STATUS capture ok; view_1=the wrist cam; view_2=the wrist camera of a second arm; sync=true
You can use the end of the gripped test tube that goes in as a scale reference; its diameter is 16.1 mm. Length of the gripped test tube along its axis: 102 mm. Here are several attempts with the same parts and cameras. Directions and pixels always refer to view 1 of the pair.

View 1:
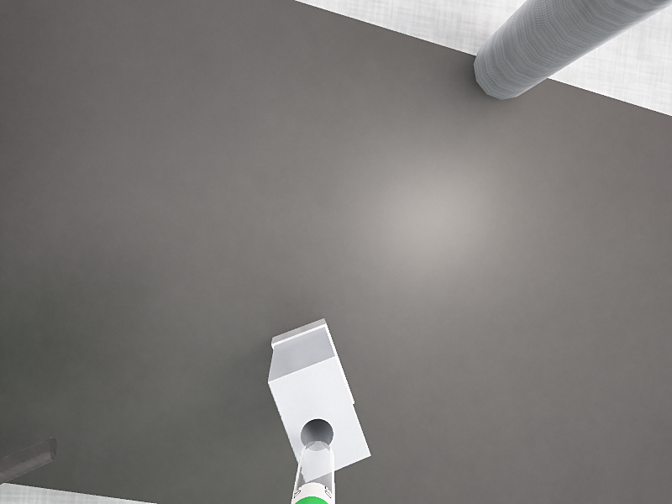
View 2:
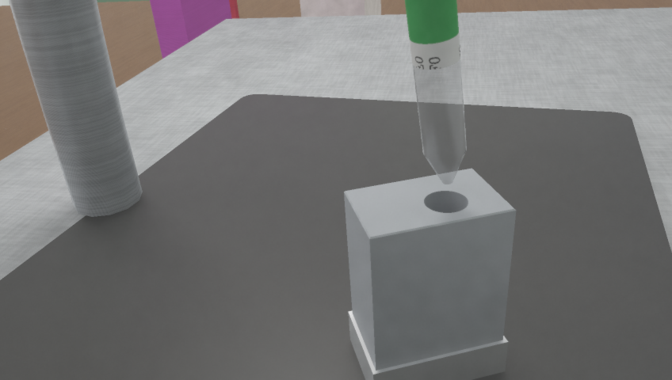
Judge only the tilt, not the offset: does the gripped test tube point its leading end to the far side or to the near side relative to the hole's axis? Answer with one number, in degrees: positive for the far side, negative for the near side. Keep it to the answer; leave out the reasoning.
7
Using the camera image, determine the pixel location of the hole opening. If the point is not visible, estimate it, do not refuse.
(317,434)
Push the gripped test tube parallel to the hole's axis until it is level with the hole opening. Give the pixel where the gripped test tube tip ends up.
(317,435)
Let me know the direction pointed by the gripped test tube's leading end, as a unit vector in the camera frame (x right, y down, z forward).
[-0.01, 0.07, 1.00]

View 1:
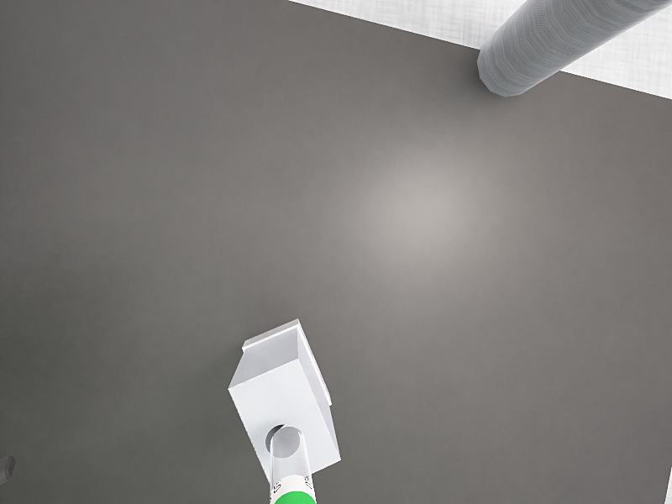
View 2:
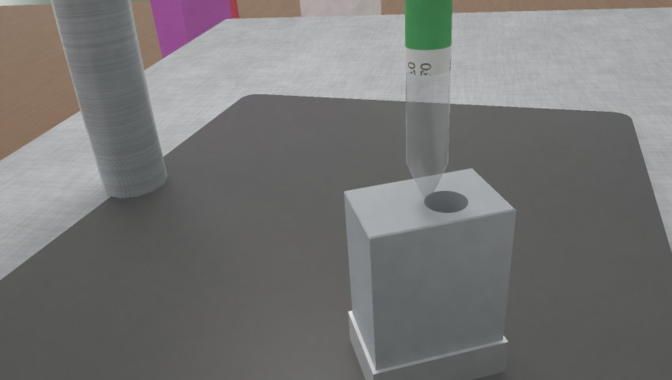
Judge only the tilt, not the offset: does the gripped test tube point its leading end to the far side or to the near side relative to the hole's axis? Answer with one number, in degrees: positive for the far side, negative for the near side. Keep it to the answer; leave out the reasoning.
0
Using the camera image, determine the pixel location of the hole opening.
(282,441)
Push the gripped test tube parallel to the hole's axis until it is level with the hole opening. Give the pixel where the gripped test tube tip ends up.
(286,426)
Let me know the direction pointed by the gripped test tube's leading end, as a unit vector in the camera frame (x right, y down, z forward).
[-0.17, -0.03, 0.98]

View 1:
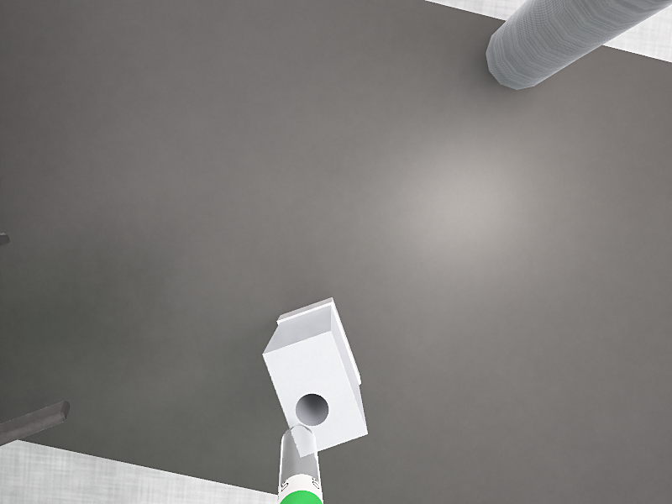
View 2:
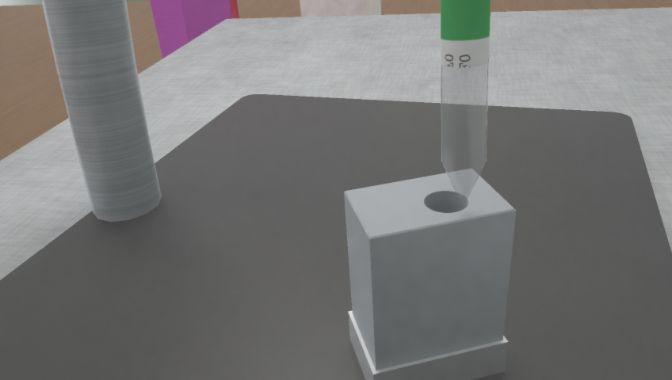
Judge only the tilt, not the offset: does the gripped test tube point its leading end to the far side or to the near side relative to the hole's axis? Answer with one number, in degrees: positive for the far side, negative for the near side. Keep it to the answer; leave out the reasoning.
2
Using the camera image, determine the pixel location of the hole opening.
(312,409)
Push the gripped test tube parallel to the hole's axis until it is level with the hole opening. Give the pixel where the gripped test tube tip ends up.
(299,420)
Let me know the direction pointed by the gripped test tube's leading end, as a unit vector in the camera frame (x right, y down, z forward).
[-0.11, -0.04, 0.99]

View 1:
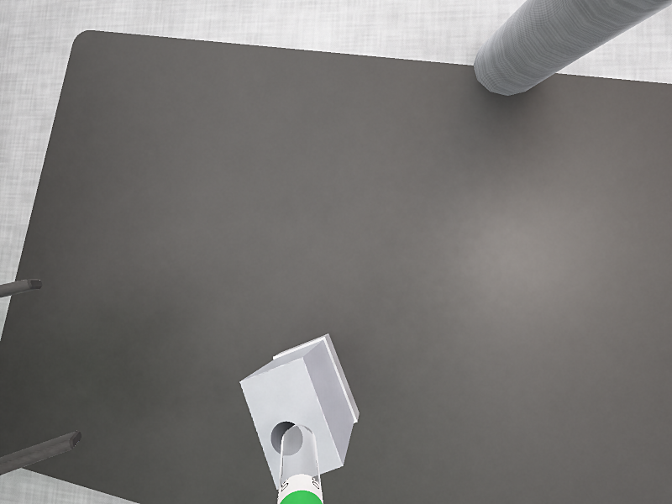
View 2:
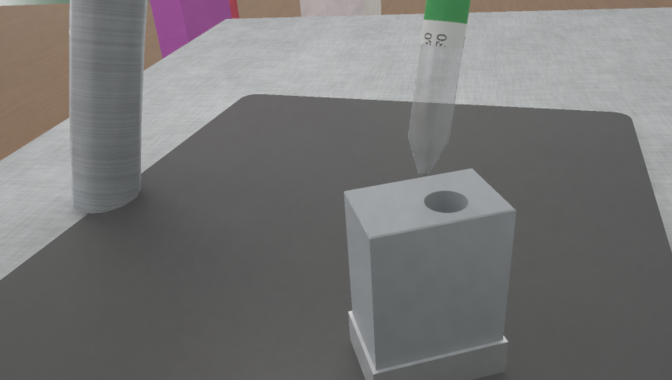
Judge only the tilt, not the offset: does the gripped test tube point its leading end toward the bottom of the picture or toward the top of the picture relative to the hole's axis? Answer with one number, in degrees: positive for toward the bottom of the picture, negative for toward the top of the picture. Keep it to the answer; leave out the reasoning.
-7
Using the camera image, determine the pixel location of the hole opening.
(286,438)
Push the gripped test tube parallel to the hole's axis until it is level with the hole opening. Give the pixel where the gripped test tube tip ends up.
(301,421)
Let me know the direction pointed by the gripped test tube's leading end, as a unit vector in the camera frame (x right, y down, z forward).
[-0.11, -0.04, 0.99]
